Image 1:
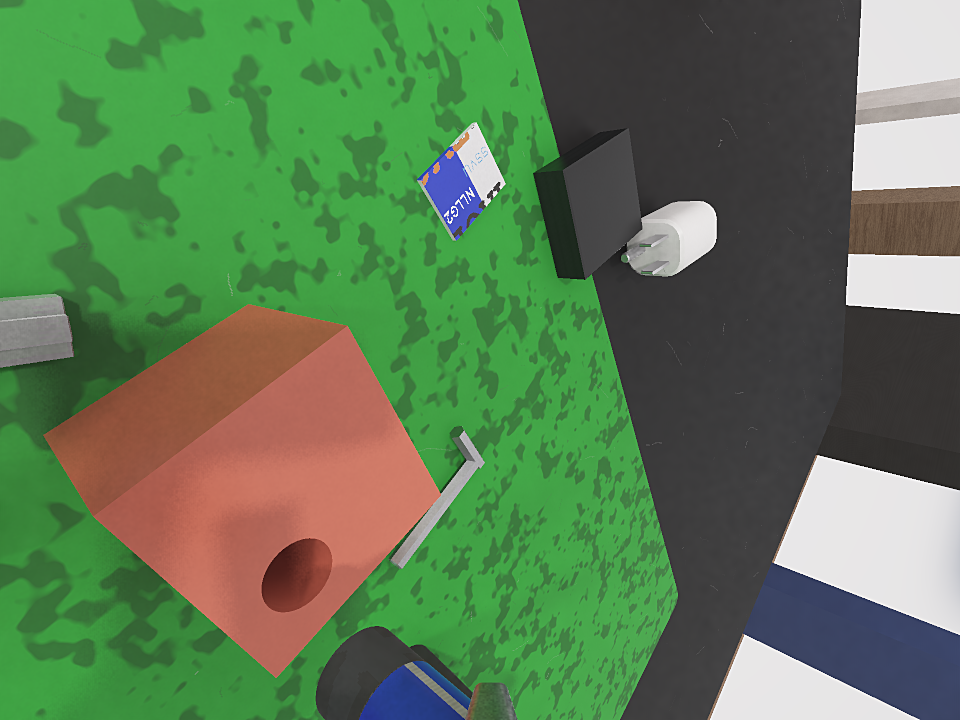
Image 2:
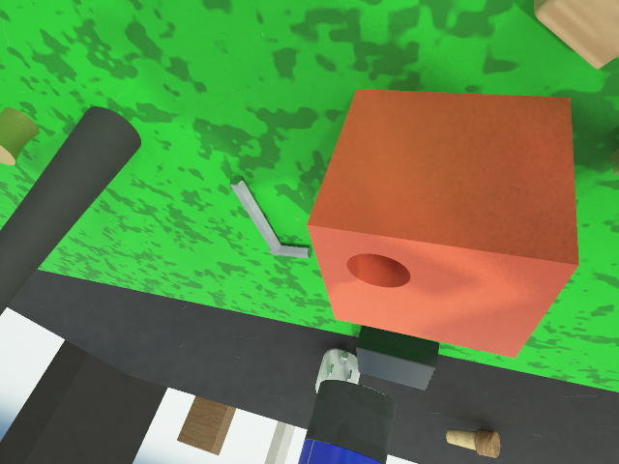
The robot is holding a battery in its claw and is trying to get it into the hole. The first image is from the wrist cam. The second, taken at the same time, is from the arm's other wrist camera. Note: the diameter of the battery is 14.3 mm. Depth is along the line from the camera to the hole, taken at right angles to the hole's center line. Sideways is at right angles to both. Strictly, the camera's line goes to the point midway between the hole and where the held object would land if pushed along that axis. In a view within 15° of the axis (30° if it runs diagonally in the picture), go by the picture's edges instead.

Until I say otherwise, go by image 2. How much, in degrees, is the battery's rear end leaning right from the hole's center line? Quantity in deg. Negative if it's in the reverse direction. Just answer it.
0.0
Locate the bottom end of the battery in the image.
(357, 392)
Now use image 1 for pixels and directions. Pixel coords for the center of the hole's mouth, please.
(298, 575)
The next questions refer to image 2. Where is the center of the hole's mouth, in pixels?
(378, 271)
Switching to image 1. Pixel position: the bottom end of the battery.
(356, 671)
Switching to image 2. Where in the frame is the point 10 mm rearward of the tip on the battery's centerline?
(344, 451)
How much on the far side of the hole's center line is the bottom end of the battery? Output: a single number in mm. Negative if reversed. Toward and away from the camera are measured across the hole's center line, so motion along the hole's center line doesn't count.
-4.9
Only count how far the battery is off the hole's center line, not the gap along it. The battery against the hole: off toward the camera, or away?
toward the camera
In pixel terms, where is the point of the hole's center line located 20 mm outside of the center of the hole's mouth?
(358, 354)
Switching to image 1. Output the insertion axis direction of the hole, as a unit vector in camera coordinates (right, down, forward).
[-0.72, -0.16, 0.67]
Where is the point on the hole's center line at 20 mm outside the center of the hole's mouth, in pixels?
(355, 625)
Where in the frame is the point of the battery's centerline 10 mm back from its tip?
(396, 710)
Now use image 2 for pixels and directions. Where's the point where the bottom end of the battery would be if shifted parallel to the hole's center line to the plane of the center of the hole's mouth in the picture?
(387, 263)
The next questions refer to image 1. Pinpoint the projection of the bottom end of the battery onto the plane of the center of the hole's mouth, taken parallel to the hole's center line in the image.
(273, 587)
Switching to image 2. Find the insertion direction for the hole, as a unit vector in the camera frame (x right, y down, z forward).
[0.29, -0.81, 0.51]
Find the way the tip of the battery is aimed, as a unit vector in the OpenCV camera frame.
[0.29, -0.81, 0.51]
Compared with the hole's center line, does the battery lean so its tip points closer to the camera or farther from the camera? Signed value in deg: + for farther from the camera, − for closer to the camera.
0.0
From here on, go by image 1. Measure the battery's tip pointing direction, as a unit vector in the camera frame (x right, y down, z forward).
[-0.72, -0.16, 0.67]
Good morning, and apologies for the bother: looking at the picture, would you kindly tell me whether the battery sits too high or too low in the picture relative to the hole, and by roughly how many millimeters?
Too low, by 4.5 mm
